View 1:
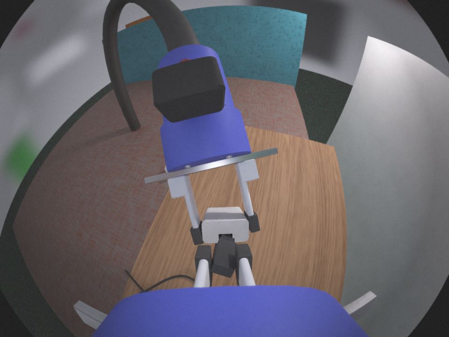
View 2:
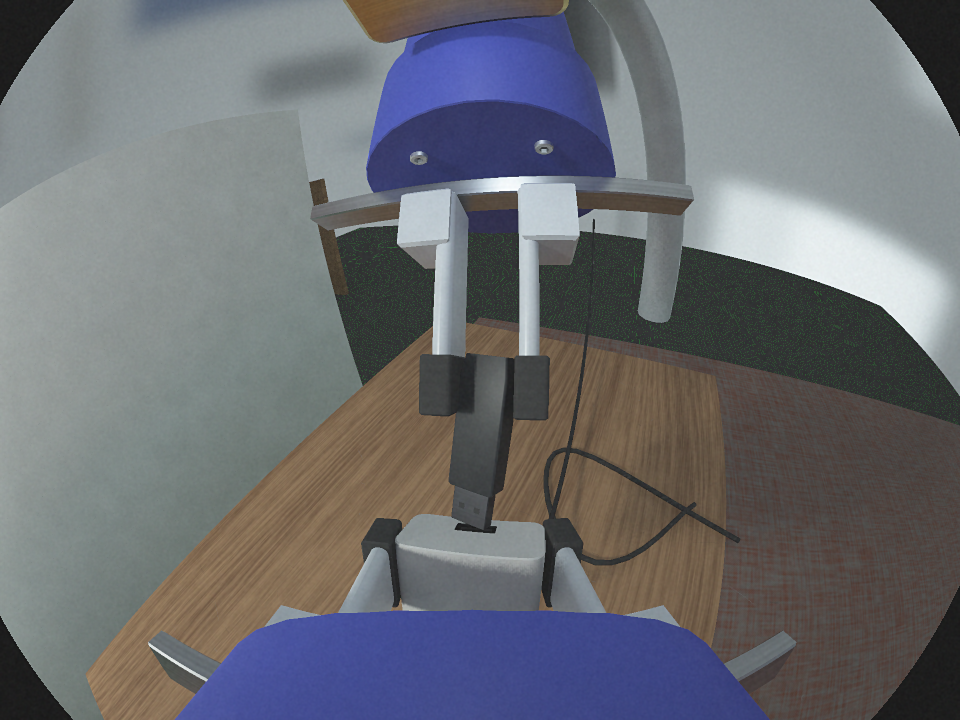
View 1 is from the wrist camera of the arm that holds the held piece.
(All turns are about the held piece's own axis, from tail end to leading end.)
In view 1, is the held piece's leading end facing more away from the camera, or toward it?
away
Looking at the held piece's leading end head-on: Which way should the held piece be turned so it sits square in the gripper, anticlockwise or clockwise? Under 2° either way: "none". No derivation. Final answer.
clockwise
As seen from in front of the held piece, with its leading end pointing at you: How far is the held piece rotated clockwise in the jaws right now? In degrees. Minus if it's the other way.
-21
